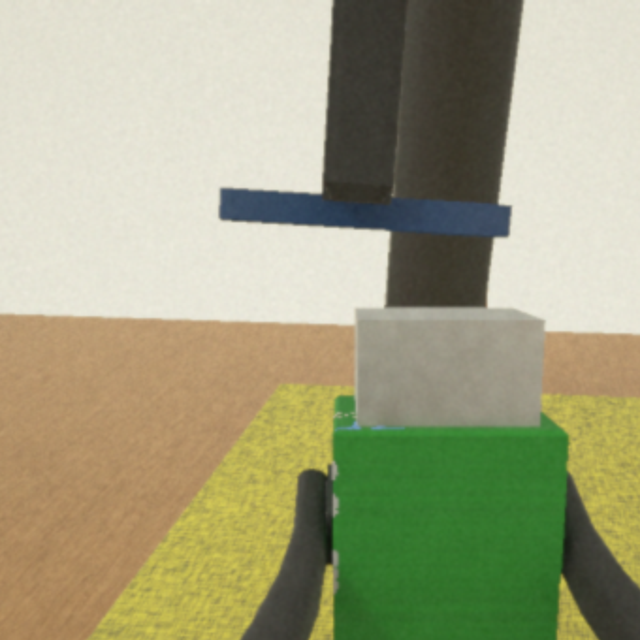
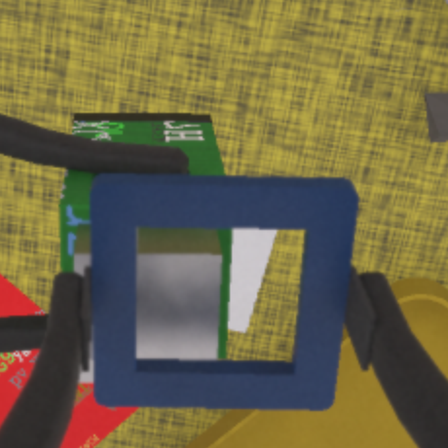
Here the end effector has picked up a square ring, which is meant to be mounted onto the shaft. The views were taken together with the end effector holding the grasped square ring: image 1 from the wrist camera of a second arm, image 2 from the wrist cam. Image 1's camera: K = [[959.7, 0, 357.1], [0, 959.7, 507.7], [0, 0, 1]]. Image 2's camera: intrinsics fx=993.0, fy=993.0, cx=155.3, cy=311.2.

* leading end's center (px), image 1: (362, 226)
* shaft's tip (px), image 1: (442, 313)
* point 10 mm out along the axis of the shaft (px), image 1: (444, 241)
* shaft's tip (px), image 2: (147, 320)
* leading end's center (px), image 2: (217, 291)
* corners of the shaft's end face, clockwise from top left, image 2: (73, 254), (221, 254), (216, 382), (77, 382)
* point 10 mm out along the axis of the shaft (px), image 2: (148, 348)
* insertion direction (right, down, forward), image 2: [-0.02, -0.44, 0.90]
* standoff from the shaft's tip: 12 mm
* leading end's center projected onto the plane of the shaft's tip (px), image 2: (211, 260)
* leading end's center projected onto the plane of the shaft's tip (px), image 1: (362, 308)

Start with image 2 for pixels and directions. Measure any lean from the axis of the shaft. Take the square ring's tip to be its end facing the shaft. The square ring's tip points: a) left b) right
b

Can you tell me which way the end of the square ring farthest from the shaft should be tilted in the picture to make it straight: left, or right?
Right

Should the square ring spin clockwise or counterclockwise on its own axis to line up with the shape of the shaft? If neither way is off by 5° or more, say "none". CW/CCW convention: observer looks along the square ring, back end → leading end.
none

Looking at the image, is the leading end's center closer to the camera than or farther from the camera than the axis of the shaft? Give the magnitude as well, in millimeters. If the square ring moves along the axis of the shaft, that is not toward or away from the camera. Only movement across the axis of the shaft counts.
closer, 10 mm

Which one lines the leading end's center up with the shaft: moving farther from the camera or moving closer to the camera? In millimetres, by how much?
farther, 10 mm

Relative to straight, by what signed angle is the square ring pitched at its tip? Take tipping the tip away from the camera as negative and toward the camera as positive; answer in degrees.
+3°

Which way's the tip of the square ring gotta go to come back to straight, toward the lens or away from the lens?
Away
